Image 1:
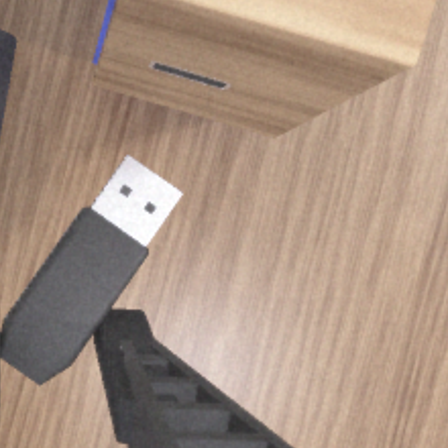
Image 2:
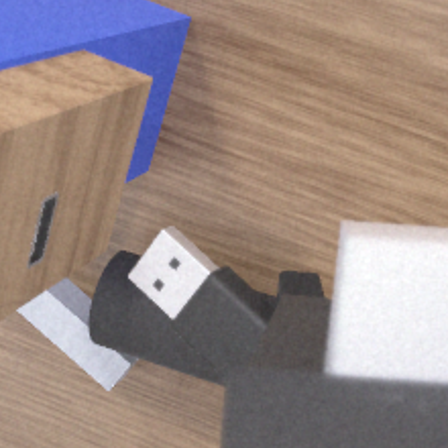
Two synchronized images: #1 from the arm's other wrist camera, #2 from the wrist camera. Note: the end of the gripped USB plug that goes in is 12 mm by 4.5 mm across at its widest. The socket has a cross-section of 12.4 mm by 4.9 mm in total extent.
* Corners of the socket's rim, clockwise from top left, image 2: (43, 202), (57, 195), (42, 257), (28, 265)
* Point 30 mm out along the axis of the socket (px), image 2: (195, 297)

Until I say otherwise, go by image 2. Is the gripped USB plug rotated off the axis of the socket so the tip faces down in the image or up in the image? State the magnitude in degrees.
19° up

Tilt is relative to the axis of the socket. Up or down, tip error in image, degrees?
Up 19°
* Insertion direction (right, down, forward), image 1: [0.29, -0.96, -0.03]

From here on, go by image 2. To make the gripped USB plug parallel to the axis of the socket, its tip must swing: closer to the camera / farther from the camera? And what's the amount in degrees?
2° farther
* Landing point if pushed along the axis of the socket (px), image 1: (181, 85)

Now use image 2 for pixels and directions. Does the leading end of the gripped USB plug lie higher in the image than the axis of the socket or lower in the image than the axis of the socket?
Higher
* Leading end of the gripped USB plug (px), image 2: (149, 250)
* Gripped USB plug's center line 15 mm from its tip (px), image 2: (209, 306)
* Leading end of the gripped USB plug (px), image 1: (153, 175)
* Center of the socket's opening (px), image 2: (42, 230)
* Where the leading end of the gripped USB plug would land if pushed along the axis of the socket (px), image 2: (69, 215)
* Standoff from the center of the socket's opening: 16.7 mm
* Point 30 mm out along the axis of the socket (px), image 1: (136, 245)

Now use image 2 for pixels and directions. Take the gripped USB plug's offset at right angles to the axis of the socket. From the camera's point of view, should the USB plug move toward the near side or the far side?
Toward the near side.

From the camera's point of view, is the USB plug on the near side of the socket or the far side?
The far side.
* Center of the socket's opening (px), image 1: (189, 75)
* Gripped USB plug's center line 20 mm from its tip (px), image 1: (90, 266)
